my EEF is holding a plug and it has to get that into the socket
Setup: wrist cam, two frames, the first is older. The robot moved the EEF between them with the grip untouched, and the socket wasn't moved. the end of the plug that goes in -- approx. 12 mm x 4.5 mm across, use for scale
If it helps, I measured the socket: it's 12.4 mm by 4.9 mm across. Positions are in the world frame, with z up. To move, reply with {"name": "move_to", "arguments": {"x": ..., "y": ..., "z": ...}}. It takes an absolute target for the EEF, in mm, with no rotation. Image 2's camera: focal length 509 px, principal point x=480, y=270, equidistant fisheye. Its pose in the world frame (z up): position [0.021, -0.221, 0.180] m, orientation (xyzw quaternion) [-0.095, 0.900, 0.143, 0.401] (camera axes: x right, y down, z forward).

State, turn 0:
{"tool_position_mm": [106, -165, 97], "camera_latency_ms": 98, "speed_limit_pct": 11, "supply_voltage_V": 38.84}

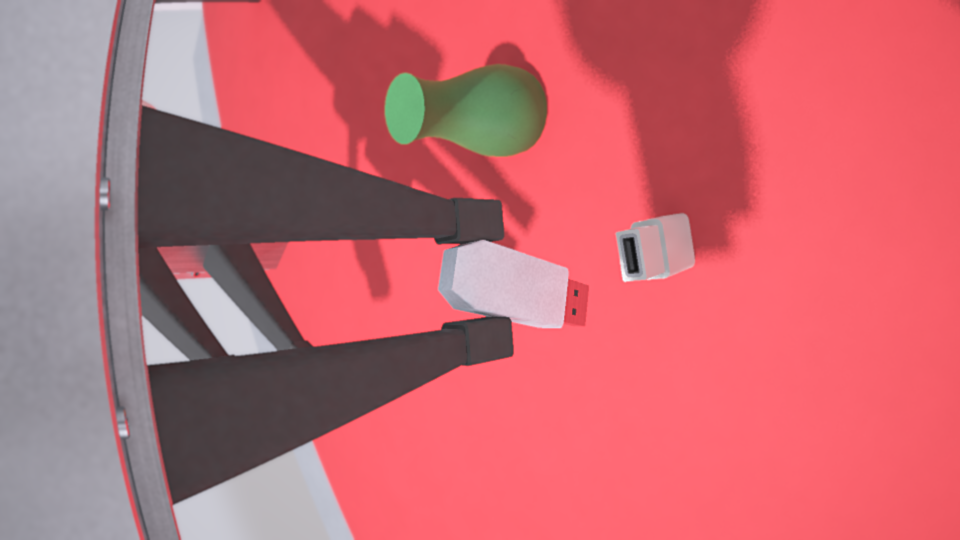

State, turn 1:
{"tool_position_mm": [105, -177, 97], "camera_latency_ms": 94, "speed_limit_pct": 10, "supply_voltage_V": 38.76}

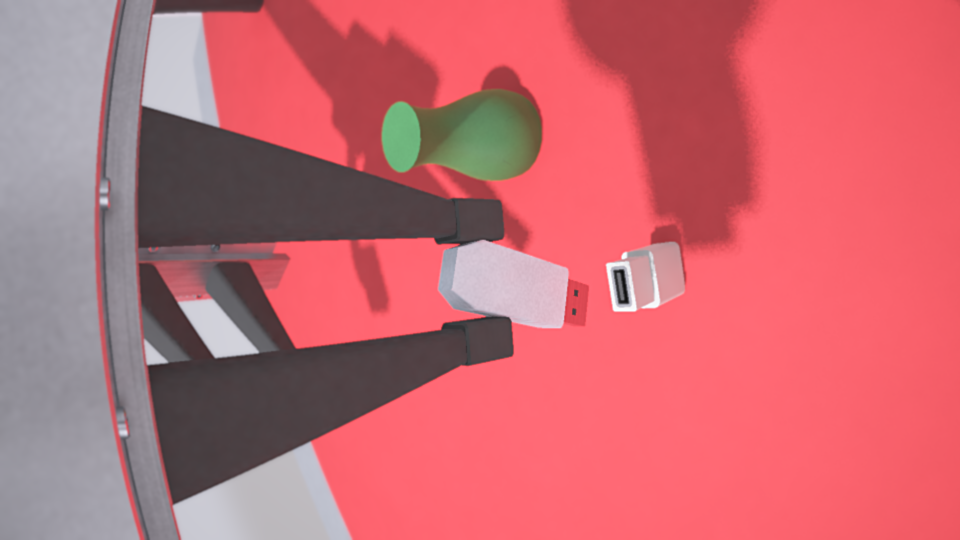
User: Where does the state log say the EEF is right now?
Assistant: [105, -177, 97]
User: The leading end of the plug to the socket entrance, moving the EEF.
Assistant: {"name": "move_to", "arguments": {"x": 112, "y": -173, "z": 64}}
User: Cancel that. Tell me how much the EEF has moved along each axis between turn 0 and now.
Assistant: [-1, -12, 0]
